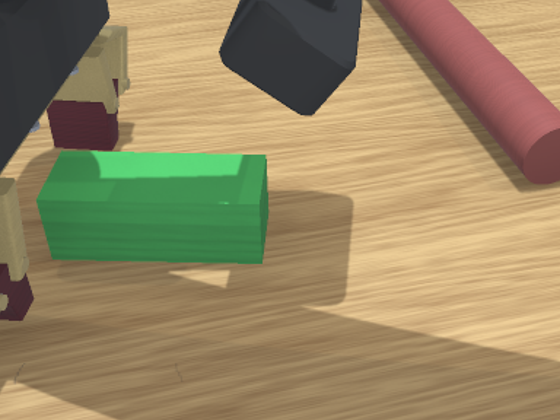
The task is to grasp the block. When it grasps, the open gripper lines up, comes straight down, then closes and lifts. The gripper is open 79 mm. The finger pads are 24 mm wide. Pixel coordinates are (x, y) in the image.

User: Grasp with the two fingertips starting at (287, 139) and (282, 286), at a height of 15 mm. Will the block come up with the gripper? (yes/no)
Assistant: yes
